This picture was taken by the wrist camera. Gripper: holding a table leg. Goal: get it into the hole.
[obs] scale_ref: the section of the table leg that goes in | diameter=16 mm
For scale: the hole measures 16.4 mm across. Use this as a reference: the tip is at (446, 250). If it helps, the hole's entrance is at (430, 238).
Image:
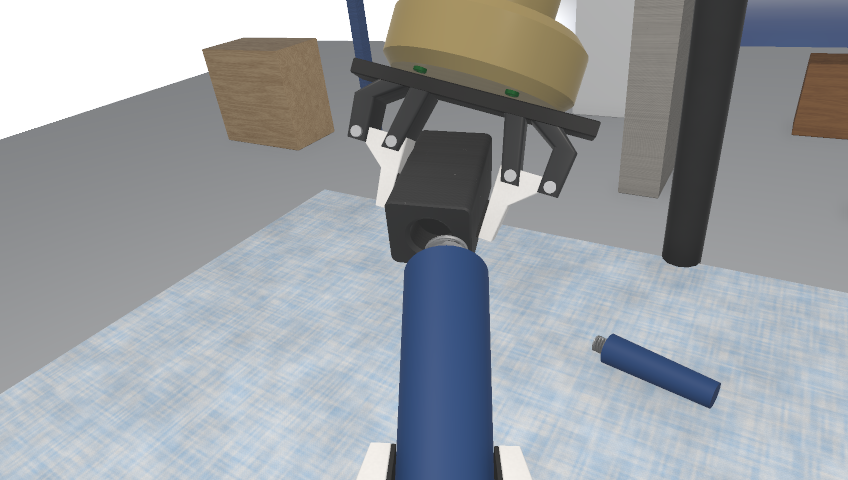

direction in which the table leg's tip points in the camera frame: [0.04, -0.69, 0.73]
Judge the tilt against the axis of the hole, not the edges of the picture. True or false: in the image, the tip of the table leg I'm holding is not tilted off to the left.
False
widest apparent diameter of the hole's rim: 44 px
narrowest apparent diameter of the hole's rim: 33 px
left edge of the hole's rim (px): (409, 231)
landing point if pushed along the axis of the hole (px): (450, 235)
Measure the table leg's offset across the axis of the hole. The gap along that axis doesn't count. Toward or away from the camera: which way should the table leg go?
Away from the camera
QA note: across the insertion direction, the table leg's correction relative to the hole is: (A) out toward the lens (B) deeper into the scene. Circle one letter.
B
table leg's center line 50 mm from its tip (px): (445, 371)
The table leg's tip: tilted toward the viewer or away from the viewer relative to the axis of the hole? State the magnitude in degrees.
toward, 1°
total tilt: 12°
